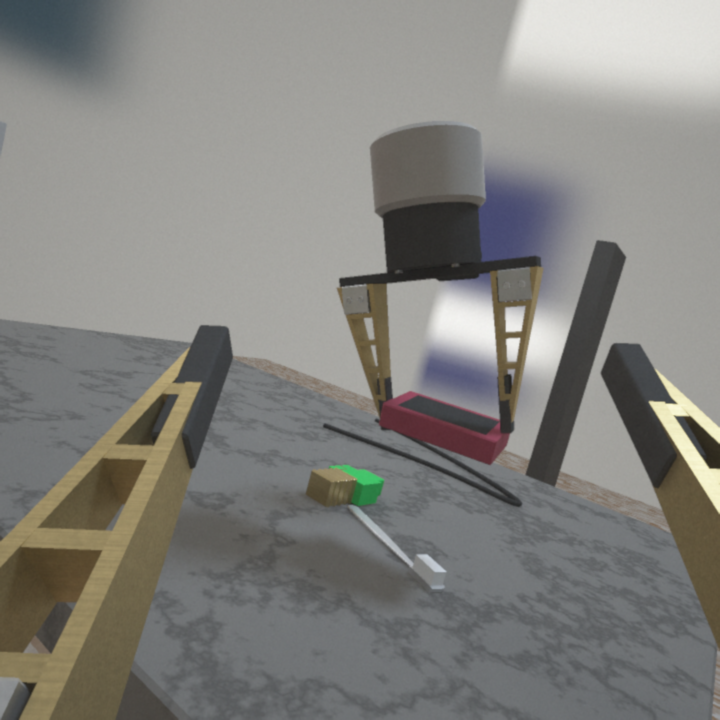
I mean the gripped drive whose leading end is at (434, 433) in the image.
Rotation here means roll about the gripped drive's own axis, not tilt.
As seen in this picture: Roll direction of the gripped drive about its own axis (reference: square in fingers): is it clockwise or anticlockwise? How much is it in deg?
18° clockwise
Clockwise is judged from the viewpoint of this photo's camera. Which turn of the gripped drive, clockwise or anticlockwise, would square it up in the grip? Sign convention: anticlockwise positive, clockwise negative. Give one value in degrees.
18
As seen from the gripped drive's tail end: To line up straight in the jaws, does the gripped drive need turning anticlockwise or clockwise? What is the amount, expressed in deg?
18° clockwise
